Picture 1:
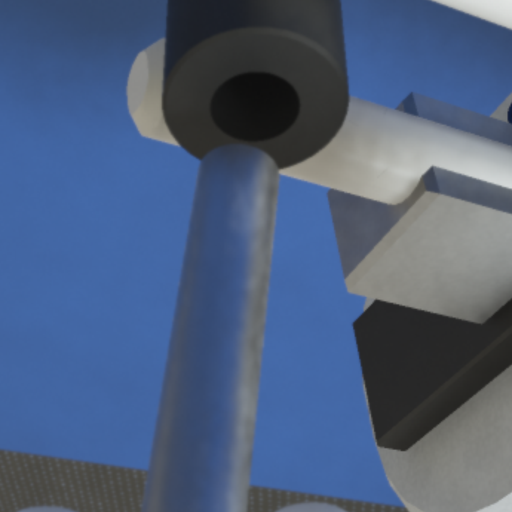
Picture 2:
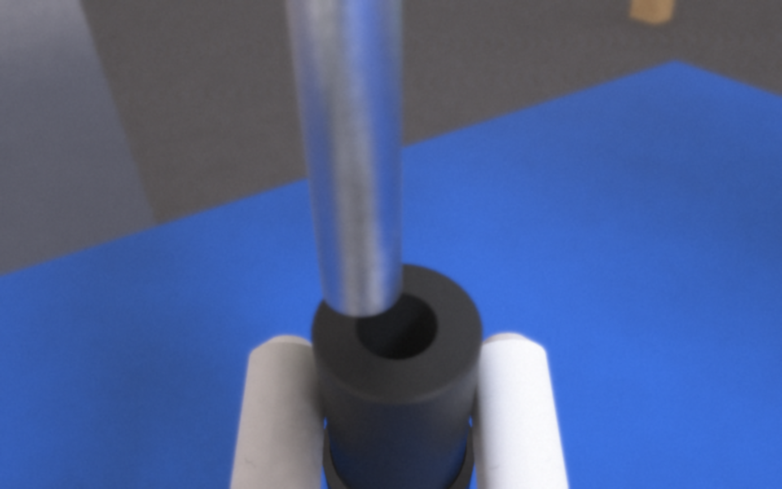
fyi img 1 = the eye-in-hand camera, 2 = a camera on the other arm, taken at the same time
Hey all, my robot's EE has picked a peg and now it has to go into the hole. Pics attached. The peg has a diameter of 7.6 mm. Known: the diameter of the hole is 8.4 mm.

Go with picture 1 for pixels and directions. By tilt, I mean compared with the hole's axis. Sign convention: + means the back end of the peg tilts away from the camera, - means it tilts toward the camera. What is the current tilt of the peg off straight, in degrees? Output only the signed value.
-3

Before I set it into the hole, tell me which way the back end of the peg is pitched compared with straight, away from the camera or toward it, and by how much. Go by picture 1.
Toward the camera by 3°

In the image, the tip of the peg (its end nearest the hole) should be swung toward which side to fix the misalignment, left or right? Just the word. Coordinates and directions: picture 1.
left

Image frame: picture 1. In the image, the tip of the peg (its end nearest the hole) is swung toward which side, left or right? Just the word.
right

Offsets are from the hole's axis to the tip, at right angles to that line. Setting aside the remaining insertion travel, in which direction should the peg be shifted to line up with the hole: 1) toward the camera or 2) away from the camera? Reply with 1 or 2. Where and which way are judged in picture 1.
1

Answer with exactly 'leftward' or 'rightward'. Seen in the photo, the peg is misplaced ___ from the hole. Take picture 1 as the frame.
leftward
